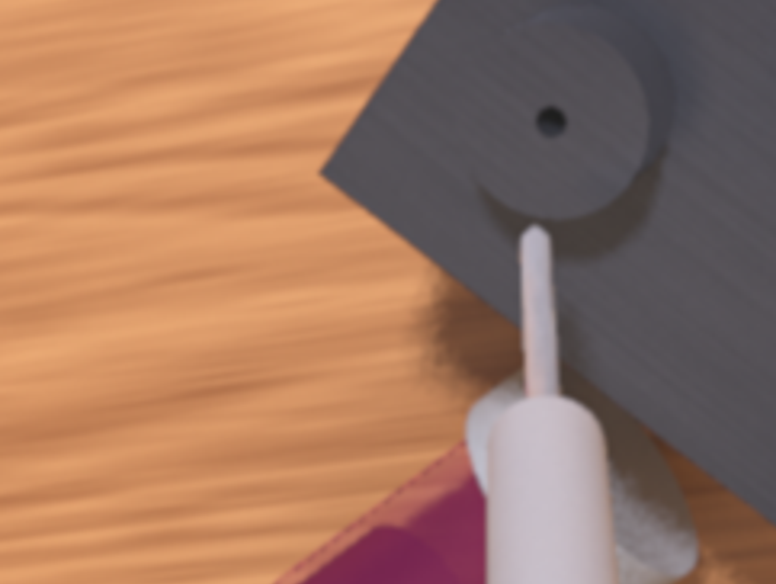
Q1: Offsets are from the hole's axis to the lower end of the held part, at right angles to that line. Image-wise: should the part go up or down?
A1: Up

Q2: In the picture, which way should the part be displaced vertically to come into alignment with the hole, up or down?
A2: Up

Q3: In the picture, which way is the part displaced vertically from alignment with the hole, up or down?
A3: Down

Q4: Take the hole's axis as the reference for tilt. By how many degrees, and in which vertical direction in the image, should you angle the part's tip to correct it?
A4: 7° down

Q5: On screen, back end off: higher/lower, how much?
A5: Lower, 7°

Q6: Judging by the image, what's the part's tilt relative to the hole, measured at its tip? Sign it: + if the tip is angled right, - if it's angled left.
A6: -16°
